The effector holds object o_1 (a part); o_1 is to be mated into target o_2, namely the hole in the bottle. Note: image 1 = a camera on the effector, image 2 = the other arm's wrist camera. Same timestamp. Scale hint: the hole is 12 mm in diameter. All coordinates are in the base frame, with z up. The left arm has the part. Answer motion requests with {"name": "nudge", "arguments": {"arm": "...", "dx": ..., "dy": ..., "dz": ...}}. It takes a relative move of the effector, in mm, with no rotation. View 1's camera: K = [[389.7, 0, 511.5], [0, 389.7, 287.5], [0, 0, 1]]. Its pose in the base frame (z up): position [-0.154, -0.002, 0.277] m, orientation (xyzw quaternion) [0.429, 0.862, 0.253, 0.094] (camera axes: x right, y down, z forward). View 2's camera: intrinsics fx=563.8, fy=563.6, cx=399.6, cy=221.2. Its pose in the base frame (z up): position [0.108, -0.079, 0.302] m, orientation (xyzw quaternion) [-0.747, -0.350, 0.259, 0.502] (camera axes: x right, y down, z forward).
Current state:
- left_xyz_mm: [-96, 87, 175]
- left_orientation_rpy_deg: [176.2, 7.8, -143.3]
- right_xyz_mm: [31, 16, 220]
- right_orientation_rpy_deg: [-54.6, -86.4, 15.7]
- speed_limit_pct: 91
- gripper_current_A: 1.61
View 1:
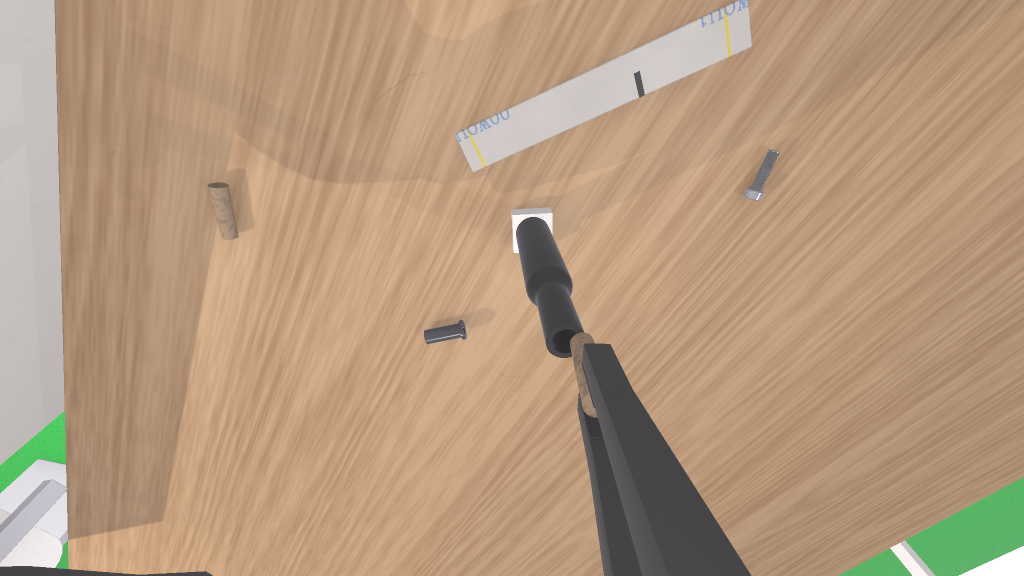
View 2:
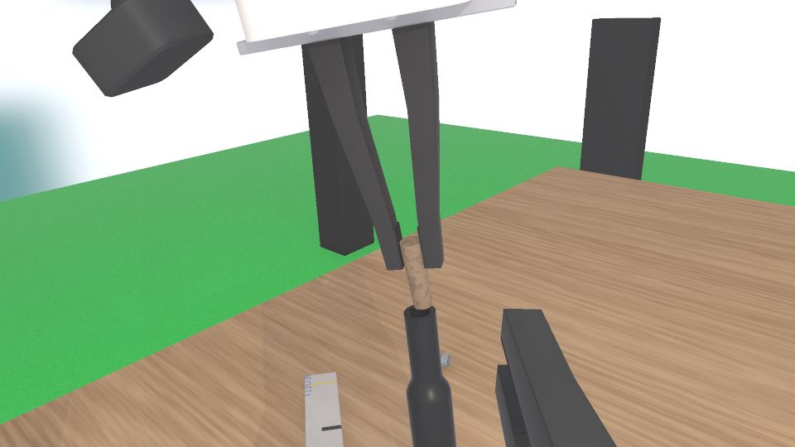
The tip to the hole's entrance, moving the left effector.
{"name": "nudge", "arguments": {"arm": "left", "dx": 4, "dy": -6, "dz": -1}}

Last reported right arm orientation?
[-54.6, -86.4, 15.7]

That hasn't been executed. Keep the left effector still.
{"name": "nudge", "arguments": {"arm": "left", "dx": 0, "dy": 0, "dz": 0}}
